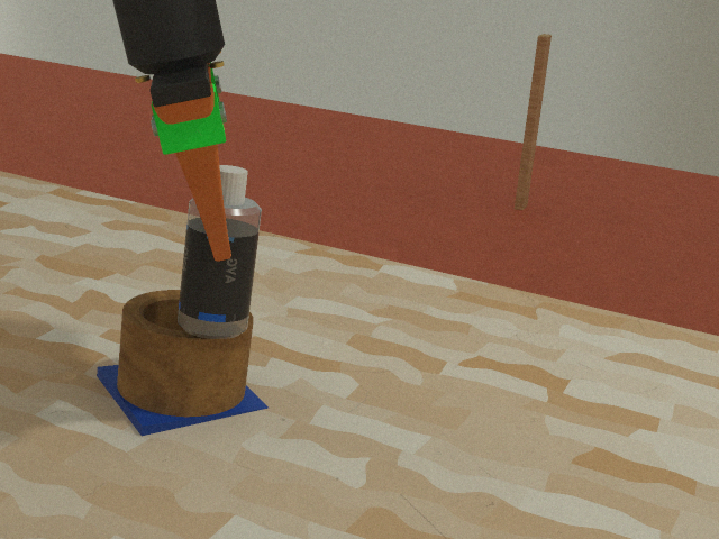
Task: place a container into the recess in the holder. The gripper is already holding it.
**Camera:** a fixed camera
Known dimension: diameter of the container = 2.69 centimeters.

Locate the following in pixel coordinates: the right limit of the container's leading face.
x=241, y=330

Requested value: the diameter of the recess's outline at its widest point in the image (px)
92

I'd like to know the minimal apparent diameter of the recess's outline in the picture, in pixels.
34

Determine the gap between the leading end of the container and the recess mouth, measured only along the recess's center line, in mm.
1

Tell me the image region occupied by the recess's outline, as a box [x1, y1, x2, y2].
[142, 296, 234, 330]

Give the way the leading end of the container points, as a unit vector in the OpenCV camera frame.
[-0.15, 0.95, 0.28]

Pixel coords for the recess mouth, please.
x=188, y=312

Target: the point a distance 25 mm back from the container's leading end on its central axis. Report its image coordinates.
x=218, y=266

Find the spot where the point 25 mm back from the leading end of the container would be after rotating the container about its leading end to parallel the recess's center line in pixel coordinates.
x=218, y=267

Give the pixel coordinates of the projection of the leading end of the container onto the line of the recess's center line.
x=189, y=309

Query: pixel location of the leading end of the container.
x=212, y=328

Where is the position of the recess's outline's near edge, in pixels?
x=186, y=330

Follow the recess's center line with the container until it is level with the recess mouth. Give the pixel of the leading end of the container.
x=211, y=331

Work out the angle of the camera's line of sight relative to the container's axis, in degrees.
69

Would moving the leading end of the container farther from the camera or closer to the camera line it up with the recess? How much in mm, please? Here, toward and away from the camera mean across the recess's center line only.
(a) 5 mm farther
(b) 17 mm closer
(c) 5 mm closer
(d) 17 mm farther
d
